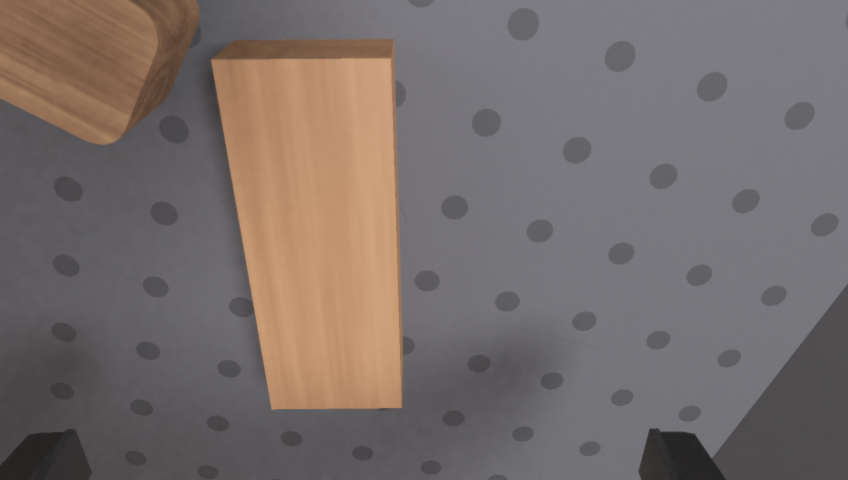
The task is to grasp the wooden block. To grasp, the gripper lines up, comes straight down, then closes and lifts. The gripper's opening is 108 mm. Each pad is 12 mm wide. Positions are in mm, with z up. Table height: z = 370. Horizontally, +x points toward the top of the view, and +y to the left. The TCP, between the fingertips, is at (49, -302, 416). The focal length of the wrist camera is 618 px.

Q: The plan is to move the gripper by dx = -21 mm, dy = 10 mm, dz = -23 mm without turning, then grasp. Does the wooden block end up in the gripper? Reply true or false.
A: false

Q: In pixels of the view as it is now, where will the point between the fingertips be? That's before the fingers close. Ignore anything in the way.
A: (336, 437)

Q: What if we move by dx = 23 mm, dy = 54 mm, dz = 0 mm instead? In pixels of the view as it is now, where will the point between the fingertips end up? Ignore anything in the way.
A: (50, 361)

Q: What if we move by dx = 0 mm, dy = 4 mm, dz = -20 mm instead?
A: (355, 379)

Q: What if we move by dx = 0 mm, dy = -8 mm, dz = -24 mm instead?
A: (409, 365)

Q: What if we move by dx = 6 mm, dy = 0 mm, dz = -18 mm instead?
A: (370, 364)
